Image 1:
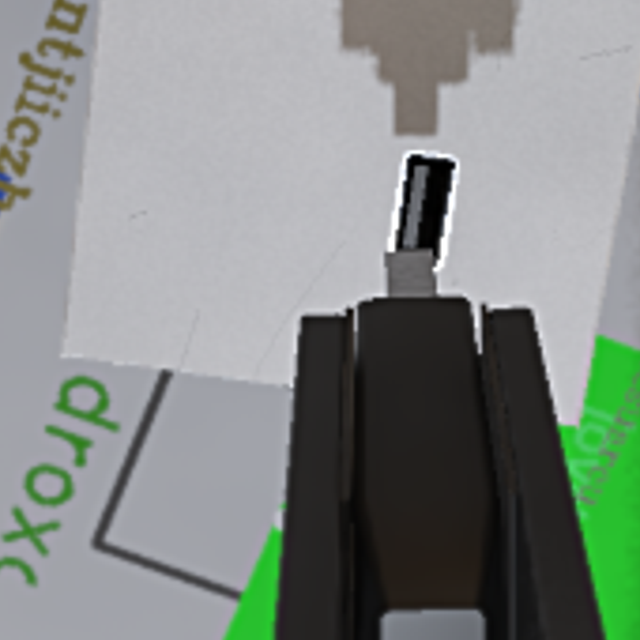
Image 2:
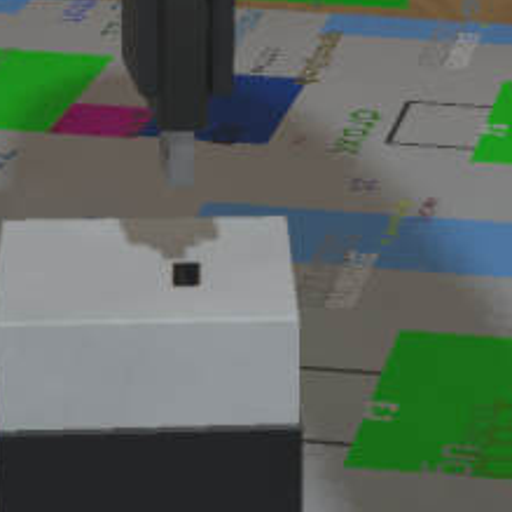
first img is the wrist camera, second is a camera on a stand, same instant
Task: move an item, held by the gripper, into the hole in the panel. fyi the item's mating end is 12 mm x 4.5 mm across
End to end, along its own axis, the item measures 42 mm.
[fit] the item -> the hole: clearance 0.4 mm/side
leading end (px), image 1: (409, 307)
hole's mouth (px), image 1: (423, 211)
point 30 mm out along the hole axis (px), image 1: (425, 374)
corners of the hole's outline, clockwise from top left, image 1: (407, 152), (456, 159), (438, 268), (391, 261)
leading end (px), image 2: (176, 176)
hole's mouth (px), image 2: (186, 274)
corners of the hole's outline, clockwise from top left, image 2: (172, 262), (199, 262), (200, 286), (173, 286)
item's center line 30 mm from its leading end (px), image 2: (178, 26)
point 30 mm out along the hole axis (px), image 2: (182, 128)
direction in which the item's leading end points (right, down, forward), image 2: [-0.07, 0.89, 0.45]
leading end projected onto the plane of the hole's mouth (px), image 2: (179, 274)
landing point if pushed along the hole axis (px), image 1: (410, 207)
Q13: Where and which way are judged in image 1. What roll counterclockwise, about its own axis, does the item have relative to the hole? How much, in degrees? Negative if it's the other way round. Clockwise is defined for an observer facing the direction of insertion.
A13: +9.3
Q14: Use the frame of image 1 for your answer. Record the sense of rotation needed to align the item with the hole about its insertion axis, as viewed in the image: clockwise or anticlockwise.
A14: clockwise
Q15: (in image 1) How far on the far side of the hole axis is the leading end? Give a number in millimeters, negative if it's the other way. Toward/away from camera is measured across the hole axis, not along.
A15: 0
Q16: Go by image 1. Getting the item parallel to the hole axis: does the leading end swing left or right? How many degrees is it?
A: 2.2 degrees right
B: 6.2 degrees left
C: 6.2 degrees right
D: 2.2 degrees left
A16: A
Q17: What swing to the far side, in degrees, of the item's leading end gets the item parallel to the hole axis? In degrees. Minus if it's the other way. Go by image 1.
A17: +1.1
